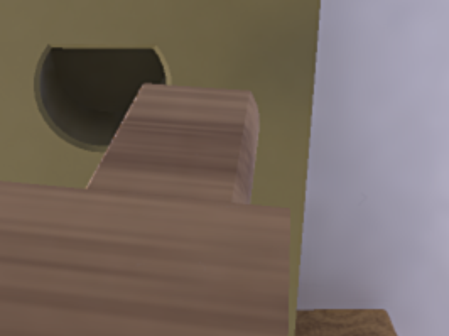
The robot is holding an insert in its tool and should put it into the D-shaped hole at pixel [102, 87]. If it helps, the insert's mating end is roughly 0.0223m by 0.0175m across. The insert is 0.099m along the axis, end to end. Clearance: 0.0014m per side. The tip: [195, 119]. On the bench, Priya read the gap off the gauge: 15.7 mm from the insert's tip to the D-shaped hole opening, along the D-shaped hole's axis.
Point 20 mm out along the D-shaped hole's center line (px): [93, 121]
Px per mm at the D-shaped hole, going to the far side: 4.9
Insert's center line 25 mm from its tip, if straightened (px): [199, 173]
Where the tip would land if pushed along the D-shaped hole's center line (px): [193, 93]
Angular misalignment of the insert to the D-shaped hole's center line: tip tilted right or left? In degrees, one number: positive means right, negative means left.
7
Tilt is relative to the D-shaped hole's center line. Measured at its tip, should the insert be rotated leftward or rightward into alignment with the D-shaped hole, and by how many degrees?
Leftward, 7°
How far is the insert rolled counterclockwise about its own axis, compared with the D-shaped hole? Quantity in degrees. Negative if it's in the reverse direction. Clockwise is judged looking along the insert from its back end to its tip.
-1
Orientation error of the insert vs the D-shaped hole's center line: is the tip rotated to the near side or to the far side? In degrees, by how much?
1 deg to the near side
